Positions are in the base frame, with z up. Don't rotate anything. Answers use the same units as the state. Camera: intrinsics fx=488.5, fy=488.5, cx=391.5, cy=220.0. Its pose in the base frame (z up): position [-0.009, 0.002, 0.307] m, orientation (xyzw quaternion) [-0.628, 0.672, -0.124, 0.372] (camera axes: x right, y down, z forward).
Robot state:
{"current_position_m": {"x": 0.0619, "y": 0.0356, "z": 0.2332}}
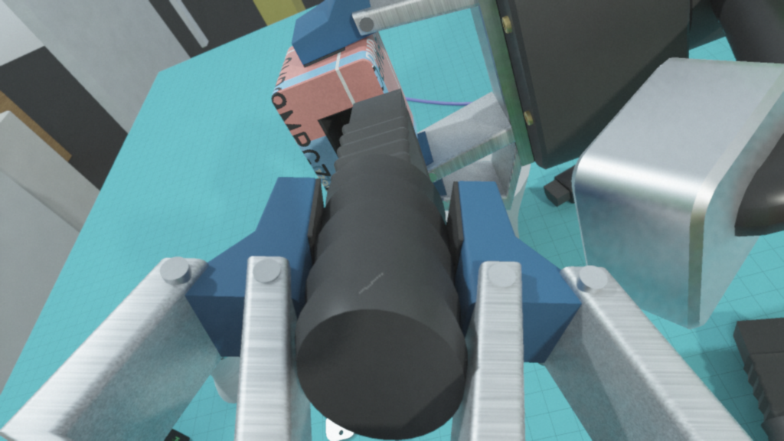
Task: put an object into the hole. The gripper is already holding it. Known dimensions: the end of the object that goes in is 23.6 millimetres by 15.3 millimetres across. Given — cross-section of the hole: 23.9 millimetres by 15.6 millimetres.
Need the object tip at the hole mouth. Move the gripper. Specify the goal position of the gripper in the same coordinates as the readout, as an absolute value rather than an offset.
{"x": 0.0665, "y": 0.0498, "z": 0.2277}
